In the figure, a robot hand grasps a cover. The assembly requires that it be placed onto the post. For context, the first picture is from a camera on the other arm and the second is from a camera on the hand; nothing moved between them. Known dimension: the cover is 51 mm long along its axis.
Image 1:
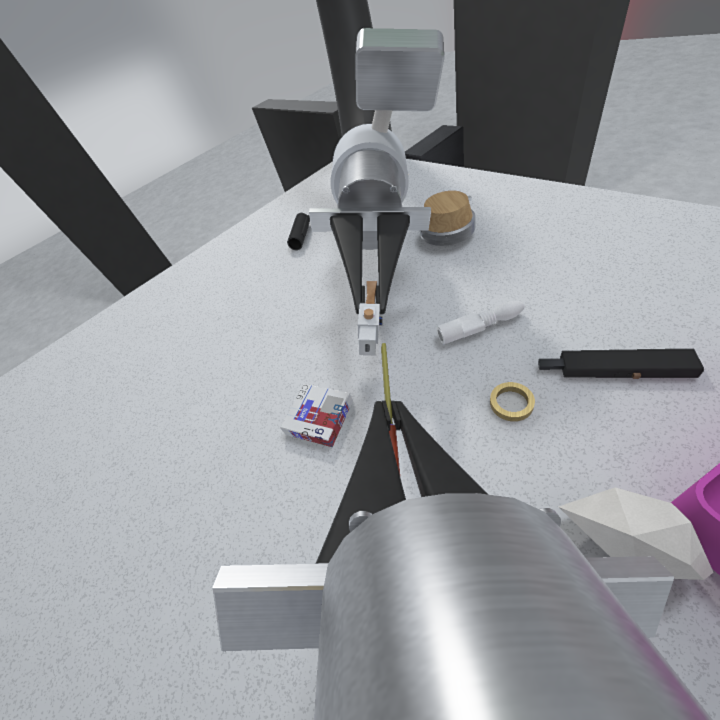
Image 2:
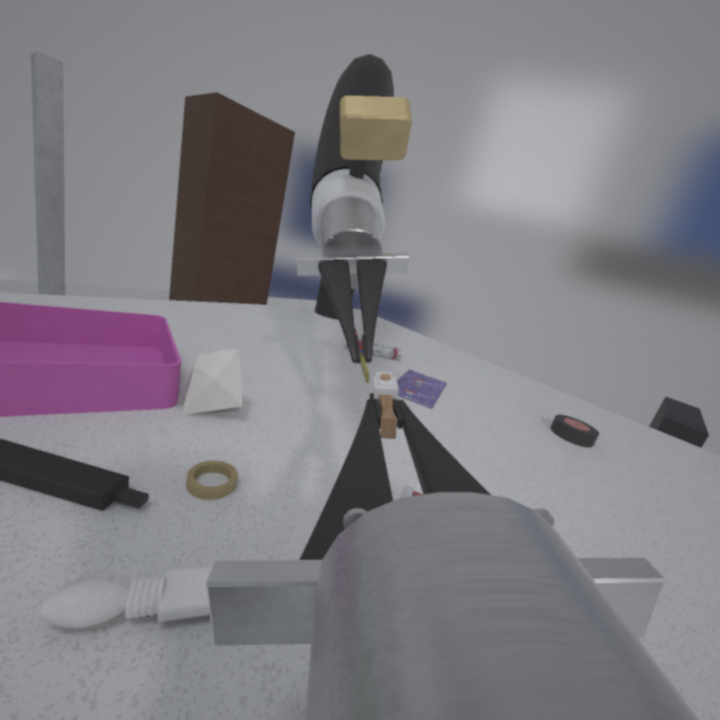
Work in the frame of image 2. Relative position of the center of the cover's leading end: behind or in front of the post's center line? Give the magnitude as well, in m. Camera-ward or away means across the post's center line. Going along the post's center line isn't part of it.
behind, 0.0055 m
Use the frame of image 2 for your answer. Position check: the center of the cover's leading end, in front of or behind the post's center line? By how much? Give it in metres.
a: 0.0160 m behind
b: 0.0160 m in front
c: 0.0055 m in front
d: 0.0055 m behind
d
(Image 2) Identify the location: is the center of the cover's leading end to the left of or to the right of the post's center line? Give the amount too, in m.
right, 0.0072 m
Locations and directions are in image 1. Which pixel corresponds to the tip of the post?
(383, 346)
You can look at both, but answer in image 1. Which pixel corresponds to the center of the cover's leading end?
(367, 348)
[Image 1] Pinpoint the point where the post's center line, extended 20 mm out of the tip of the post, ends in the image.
(381, 318)
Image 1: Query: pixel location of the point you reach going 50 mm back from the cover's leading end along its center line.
(371, 288)
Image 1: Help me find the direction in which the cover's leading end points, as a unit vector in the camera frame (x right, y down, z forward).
[-0.07, 0.77, -0.63]
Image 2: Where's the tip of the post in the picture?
(367, 377)
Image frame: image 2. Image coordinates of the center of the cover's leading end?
(383, 382)
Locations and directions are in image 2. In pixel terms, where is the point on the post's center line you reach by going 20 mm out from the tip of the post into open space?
(371, 390)
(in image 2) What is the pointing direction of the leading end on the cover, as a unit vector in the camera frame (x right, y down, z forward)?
[0.02, -0.31, 0.95]
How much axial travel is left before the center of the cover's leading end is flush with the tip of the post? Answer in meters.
0.0014 m
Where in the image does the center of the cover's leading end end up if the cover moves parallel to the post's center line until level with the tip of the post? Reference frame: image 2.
(382, 382)
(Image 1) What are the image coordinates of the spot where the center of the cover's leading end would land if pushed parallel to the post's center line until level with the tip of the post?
(367, 350)
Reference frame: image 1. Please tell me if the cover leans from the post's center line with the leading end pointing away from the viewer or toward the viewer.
toward
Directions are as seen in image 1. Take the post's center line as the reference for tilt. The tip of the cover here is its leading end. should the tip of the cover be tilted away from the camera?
yes
